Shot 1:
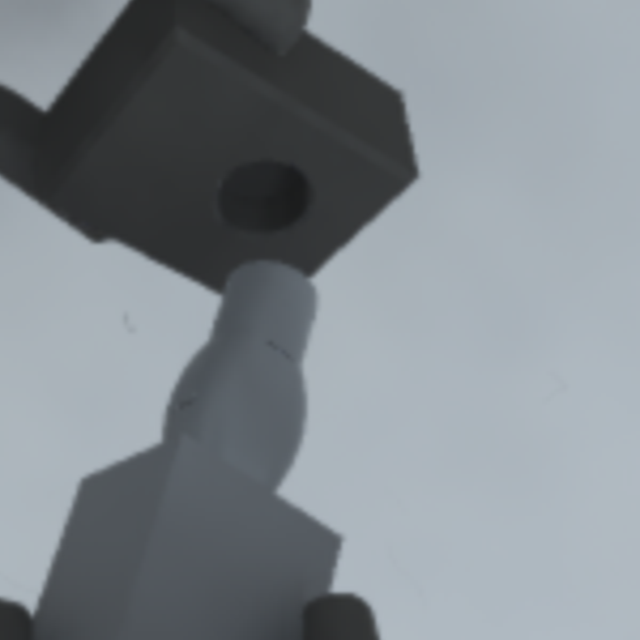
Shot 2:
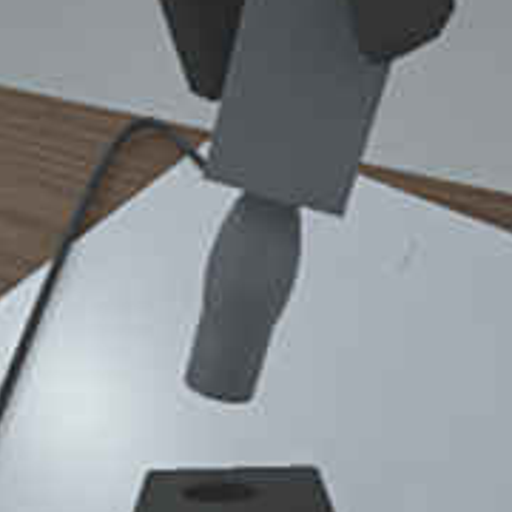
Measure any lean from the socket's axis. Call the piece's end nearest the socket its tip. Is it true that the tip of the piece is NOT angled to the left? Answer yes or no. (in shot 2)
no
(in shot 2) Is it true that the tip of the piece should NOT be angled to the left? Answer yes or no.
yes
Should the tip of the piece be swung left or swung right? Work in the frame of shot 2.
It should be swung right.
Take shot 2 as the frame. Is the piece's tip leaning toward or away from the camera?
It's leaning away from the camera.
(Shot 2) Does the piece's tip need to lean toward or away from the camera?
It needs to lean toward the camera.
